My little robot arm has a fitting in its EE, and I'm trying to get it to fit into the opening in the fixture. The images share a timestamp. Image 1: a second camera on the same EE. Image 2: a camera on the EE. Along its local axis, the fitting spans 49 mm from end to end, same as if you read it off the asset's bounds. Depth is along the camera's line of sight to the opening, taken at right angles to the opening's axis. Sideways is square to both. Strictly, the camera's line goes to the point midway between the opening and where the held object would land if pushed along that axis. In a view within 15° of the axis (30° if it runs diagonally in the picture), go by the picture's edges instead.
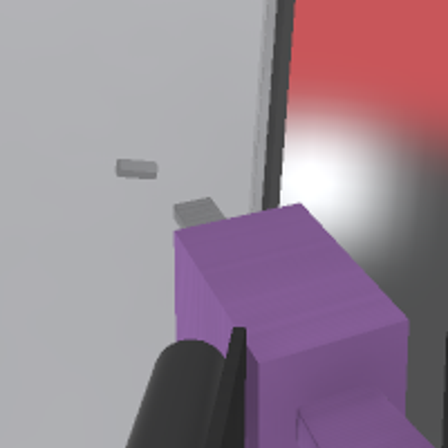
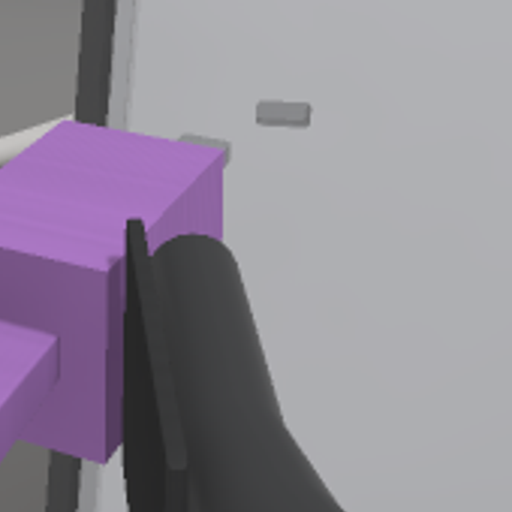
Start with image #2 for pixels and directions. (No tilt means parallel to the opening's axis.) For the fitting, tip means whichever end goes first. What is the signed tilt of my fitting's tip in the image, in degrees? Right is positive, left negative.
25.0°
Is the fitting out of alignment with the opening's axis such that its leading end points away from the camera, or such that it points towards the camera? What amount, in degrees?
12.2° away
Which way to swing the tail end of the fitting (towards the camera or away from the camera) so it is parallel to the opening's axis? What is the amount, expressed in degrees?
12.2° away
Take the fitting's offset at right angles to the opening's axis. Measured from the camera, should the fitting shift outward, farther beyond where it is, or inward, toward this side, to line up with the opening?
Outward
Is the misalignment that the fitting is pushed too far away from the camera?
No
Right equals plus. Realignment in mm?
7.2 mm
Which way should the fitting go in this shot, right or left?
It should go right.
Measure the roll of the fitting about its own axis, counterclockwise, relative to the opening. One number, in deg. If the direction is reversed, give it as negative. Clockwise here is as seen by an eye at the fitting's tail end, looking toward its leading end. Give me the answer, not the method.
+3.6
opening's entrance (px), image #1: (136, 169)
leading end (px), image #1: (192, 207)
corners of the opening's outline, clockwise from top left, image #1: (116, 158), (157, 161), (156, 180), (115, 176)
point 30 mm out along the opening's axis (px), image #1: (59, 319)
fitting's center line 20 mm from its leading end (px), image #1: (258, 302)
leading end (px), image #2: (207, 146)
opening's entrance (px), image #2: (283, 114)
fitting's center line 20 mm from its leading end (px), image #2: (113, 241)
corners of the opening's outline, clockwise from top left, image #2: (257, 100), (311, 103), (309, 128), (254, 125)
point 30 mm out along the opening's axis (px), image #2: (365, 272)
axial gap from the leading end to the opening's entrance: 8.3 mm
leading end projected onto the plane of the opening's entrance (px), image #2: (194, 110)
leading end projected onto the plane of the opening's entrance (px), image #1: (204, 173)
